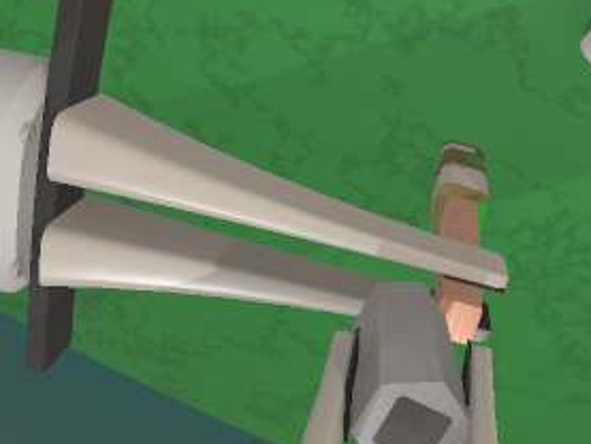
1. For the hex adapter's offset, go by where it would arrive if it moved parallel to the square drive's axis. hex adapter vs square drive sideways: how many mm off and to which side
12.2 mm, left
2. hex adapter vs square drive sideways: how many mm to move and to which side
12.2 mm, right
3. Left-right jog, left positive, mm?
-12.2 mm
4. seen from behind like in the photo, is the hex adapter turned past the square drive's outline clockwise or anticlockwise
clockwise
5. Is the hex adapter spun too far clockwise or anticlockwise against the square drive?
clockwise
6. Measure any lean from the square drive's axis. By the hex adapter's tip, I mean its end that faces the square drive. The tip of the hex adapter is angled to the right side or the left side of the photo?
It is angled to the left side.
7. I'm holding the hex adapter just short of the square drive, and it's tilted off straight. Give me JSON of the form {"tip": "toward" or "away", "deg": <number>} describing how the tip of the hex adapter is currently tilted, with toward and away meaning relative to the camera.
{"tip": "away", "deg": 4}
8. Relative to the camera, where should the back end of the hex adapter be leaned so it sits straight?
Away from the camera
